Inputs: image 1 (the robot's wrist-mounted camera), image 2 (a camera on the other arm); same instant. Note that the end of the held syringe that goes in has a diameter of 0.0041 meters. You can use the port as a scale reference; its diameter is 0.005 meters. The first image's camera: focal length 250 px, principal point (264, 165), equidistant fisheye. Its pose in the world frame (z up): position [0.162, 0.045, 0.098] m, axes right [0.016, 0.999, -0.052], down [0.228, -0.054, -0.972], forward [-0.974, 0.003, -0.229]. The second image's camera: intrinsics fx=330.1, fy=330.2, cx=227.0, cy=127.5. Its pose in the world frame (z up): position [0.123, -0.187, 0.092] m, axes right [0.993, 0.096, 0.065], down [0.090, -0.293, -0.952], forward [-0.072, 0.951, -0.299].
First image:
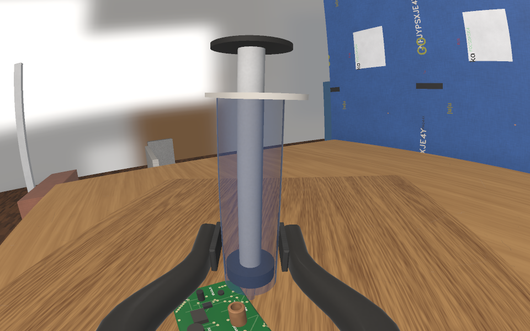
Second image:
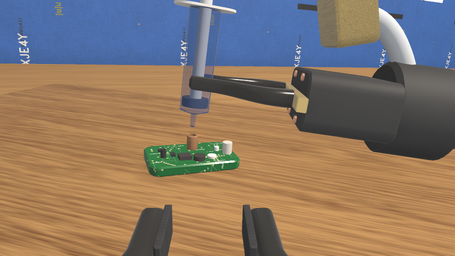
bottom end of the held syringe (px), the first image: (250, 297)
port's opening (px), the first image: (236, 306)
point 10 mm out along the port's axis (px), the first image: (233, 290)
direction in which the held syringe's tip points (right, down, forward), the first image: [-0.02, 0.96, 0.29]
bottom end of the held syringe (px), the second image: (192, 126)
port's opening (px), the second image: (192, 135)
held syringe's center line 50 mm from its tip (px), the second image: (200, 55)
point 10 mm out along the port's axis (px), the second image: (193, 121)
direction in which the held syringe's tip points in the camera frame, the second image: [-0.13, 0.96, 0.23]
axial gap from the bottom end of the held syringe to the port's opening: 4.1 mm
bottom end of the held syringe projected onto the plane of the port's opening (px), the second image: (192, 131)
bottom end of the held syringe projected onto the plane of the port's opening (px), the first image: (251, 303)
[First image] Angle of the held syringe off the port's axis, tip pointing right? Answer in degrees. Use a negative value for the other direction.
-4
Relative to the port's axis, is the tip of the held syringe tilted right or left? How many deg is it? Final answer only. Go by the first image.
left, 4°
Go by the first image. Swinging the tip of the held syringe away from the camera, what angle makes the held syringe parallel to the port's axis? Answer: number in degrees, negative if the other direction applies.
-4
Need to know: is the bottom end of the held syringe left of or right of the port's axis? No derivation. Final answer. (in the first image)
right
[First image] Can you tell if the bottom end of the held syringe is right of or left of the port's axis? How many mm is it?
right, 6.9 mm
